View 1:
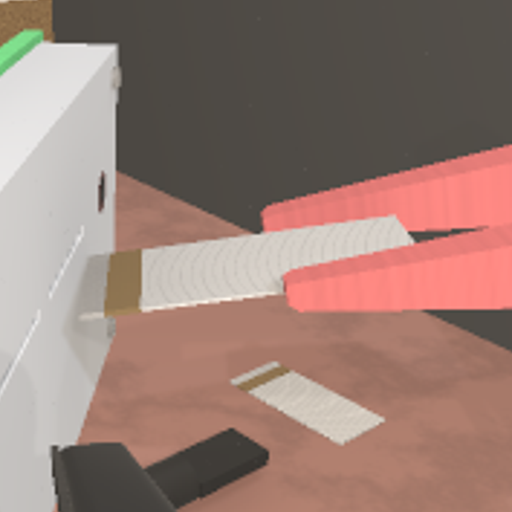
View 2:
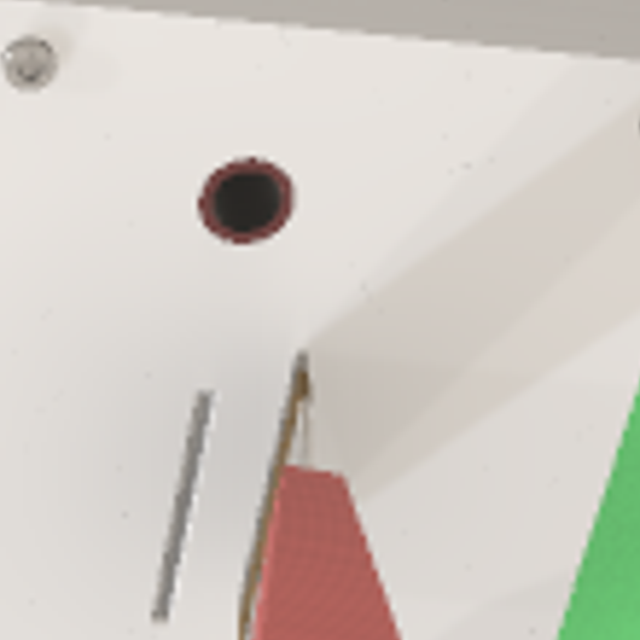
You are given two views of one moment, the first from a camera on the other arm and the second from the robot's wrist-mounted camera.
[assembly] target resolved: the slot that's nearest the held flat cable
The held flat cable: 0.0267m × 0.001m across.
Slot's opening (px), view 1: [67, 259]
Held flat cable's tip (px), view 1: [84, 286]
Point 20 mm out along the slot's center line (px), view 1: [187, 269]
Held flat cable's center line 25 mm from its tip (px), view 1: [228, 266]
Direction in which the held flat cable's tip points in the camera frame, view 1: [-0.98, 0.14, 0.12]
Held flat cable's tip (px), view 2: [272, 479]
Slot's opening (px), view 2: [183, 512]
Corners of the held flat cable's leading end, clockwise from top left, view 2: [296, 351], [307, 354], [249, 599], [238, 597]
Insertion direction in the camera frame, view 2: [-0.15, -0.55, 0.82]
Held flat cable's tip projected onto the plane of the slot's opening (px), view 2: [269, 466]
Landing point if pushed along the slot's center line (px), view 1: [73, 285]

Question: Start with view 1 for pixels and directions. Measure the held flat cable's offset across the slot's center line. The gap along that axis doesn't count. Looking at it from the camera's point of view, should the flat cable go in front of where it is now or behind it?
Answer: front

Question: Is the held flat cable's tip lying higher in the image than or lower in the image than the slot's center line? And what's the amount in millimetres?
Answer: 4.2 mm lower

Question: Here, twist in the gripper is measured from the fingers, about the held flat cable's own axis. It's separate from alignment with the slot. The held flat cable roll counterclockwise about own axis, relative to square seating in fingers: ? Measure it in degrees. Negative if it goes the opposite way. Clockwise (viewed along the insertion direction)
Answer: 0

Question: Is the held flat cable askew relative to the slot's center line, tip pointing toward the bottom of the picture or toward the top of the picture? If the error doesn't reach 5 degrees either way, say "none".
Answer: Down

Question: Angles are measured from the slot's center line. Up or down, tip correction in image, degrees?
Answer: Up 12°

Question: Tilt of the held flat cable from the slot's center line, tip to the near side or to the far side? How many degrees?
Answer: 3 degrees to the near side

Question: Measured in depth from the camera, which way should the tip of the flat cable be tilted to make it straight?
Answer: Away from the camera

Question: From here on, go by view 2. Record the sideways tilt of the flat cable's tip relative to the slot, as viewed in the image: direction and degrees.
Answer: Right, 7°

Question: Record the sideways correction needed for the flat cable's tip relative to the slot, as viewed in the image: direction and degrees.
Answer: Left, 7°
